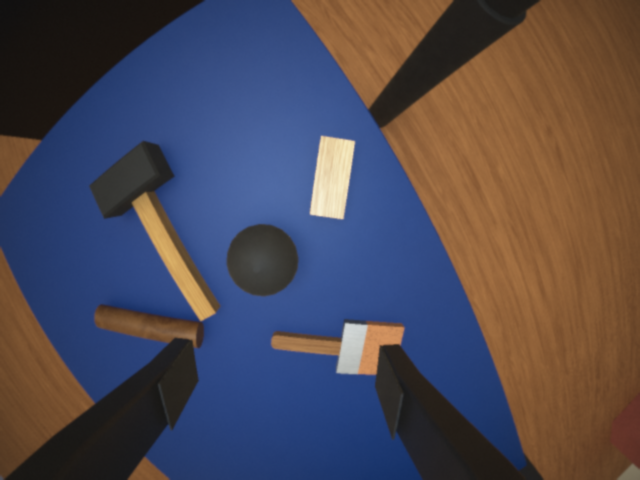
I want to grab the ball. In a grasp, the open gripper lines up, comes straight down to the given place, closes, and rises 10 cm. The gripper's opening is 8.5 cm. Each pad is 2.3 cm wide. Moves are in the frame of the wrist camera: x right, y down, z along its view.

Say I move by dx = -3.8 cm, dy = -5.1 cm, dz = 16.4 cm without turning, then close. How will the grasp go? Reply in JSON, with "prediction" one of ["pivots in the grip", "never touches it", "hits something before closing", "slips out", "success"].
{"prediction": "success"}
